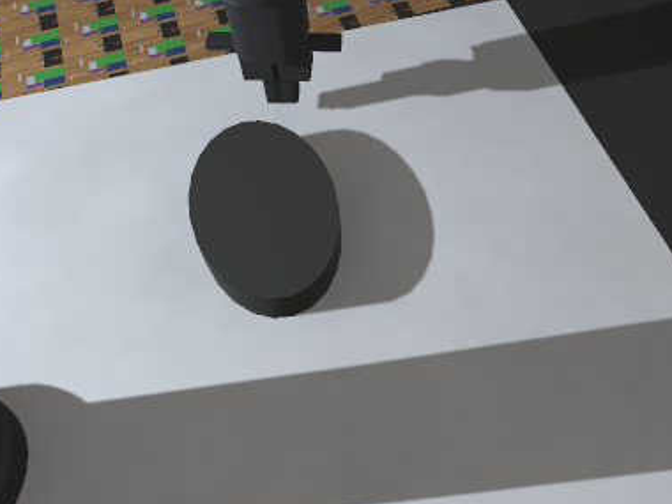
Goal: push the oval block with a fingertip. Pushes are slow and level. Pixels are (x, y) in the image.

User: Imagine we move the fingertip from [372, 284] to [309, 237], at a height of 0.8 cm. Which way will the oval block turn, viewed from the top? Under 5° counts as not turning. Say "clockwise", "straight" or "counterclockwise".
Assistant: straight
